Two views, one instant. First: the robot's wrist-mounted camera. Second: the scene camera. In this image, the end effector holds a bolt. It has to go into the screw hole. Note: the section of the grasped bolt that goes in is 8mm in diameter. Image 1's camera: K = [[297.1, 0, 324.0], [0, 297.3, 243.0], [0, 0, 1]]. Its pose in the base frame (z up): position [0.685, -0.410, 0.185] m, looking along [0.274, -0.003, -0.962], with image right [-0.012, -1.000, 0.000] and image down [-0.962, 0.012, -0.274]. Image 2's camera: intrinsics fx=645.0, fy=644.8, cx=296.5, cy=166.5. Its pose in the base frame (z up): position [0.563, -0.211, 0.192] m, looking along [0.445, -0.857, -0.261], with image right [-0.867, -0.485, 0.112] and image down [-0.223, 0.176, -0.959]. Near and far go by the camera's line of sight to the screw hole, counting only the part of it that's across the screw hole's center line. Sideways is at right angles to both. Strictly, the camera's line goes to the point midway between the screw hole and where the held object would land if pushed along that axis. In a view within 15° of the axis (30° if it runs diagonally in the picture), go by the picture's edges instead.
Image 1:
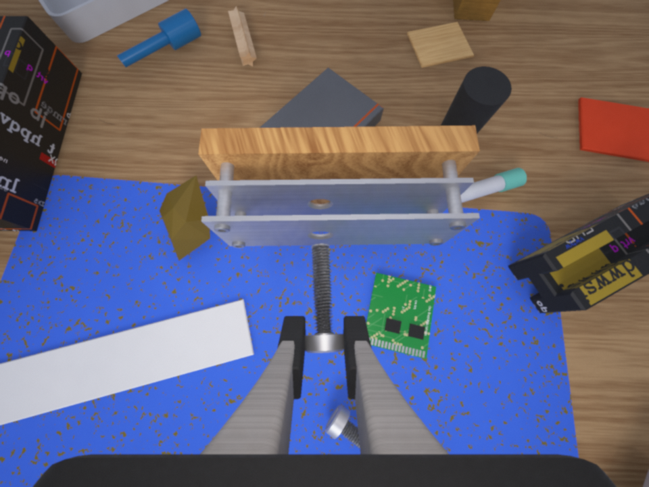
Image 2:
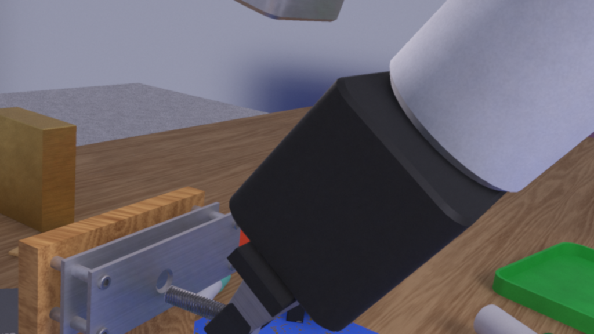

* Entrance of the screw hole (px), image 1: (320, 235)
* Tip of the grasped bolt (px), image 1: (320, 245)
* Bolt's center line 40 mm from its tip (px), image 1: (324, 346)
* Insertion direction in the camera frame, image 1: [-0.01, -0.96, 0.27]
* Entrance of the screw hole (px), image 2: (164, 281)
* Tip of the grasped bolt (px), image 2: (169, 293)
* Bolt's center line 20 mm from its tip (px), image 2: (208, 308)
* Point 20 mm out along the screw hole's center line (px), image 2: (202, 295)
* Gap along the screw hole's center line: 0.30 cm
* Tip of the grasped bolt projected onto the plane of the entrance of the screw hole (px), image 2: (163, 291)
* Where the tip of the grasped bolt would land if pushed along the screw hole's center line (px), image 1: (320, 239)

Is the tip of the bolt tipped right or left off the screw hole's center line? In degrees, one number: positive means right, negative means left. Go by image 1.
-2

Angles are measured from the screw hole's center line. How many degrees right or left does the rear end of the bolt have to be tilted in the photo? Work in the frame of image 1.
2° left.

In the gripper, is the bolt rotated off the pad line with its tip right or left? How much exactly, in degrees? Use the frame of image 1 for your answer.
Left, 3°

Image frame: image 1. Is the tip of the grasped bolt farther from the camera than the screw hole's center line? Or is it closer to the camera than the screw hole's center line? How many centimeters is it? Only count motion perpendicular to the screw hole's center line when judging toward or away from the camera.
Farther, 0.50 cm

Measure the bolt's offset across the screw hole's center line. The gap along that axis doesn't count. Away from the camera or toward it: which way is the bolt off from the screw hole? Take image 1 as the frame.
away

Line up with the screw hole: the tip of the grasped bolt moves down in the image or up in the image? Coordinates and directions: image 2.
Up
